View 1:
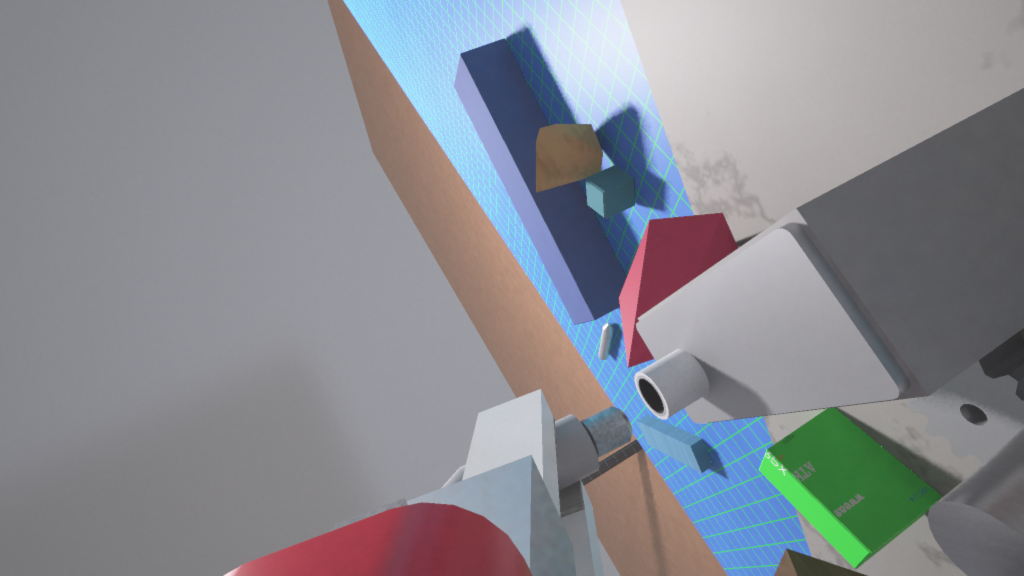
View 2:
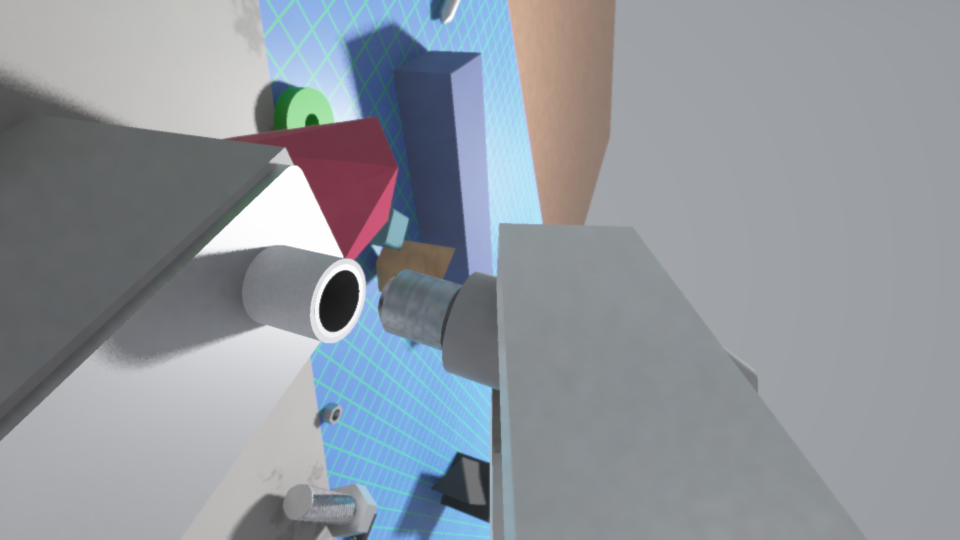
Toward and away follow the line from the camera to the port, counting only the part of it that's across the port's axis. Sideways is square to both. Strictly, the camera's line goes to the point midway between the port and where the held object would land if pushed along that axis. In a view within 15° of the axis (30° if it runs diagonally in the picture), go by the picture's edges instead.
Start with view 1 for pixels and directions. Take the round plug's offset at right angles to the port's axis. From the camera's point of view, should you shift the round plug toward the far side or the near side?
The near side
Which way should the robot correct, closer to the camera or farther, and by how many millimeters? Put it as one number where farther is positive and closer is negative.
-2 mm
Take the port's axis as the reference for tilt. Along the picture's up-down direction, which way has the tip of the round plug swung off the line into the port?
Downward
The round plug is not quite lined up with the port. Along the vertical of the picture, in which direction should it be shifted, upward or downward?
Upward
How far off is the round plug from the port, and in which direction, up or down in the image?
2 mm down
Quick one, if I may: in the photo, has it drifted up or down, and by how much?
Down, 2 mm
